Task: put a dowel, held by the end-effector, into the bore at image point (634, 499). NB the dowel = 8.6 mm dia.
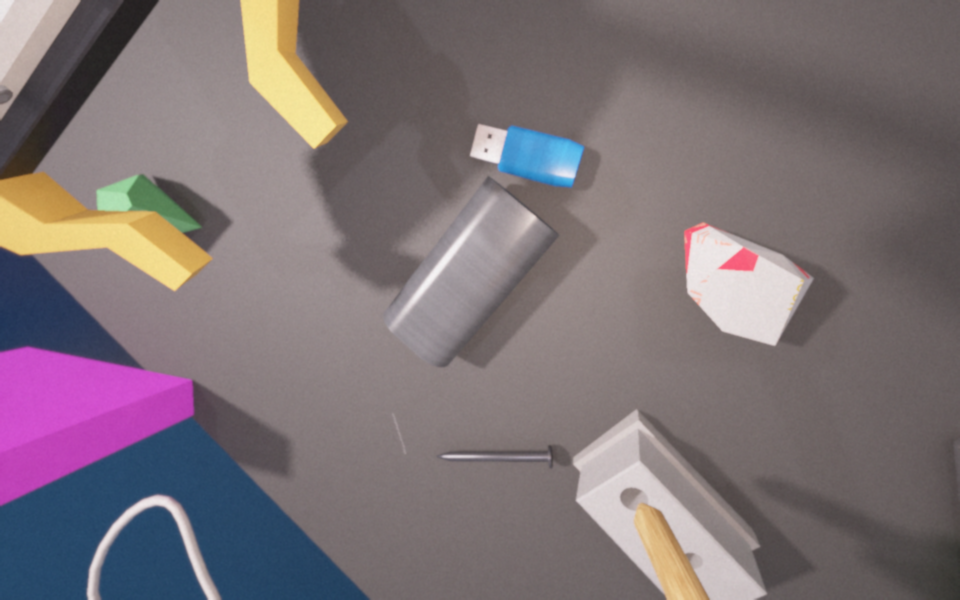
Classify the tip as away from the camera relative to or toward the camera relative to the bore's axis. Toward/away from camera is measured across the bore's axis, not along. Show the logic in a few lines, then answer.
Tip at [642, 506], bore at [634, 499]
Gap along the axis ≈ 21.2 mm
Pushed straight in, it lands at [639, 462]
Its miss has a component of 37.1 px toward the camera
Scale that way ≈ 2.59 px/mm
Offset = 37.1 / 2.59 = 14.3 mm
=> toward

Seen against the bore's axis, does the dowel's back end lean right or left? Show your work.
Tip at [642, 506]
20 mm back along its center line: [672, 567]
If it were straight, that would be at [644, 562]
The difference has a component of 27.9 px right
At about 4.49 px/mm, that's 27.9 / 4.49 = 6.2 mm
Its back end leans asin(6.2 / 20) = 18° that way, so its tip points left
=> right

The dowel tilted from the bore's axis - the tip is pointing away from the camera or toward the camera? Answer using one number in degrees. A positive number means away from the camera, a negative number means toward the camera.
-3

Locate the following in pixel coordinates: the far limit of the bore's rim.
[634, 511]

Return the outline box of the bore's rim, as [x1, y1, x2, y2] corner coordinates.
[619, 487, 648, 511]

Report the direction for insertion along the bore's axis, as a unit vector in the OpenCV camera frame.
[0.32, -0.24, 0.92]

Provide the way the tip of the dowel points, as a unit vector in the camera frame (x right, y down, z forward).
[0.00, -0.27, 0.96]

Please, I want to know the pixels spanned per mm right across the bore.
3.1

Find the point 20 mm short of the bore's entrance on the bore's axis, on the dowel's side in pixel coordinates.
[635, 543]
